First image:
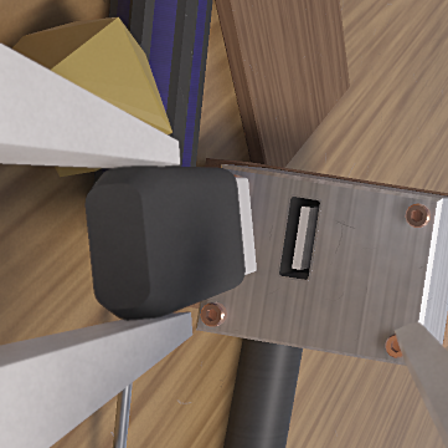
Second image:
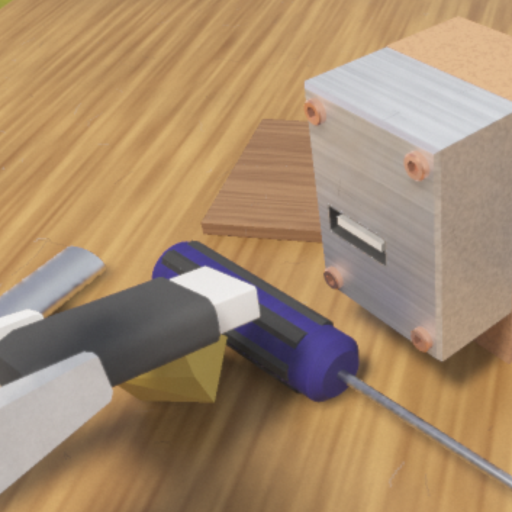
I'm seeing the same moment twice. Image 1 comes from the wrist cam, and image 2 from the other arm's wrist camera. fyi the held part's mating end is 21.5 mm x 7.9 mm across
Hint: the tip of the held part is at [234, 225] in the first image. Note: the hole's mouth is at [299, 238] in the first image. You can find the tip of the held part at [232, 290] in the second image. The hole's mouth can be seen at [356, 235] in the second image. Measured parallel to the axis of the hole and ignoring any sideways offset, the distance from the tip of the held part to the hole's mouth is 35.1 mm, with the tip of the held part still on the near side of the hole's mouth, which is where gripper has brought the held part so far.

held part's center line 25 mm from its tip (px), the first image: [188, 233]
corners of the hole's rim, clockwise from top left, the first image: [291, 196], [320, 200], [308, 280], [278, 275]
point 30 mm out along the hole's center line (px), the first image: [243, 244]
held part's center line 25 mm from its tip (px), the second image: [135, 329]
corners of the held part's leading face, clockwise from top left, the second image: [205, 265], [256, 286], [261, 317], [210, 294]
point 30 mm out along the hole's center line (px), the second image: [261, 289]
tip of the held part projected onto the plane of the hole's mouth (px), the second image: [345, 228]
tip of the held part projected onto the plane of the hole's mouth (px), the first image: [301, 221]
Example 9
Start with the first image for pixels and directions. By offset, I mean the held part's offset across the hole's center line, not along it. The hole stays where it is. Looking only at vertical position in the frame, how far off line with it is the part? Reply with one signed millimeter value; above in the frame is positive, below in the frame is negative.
+4 mm
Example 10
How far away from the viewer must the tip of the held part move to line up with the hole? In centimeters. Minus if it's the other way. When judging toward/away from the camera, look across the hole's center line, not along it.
0.1
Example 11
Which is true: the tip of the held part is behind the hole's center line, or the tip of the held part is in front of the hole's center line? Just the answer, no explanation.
in front
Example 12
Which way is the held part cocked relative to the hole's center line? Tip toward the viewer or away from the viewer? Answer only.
away
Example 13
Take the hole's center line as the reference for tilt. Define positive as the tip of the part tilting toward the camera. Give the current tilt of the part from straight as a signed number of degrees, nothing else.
-9
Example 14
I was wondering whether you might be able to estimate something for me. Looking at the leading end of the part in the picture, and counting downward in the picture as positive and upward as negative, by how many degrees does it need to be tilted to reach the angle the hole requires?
+3°
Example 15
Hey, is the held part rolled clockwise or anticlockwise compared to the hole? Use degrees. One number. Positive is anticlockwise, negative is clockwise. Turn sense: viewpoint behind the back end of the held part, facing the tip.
14
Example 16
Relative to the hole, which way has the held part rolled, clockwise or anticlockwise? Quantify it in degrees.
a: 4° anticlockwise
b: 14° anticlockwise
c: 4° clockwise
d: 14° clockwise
b
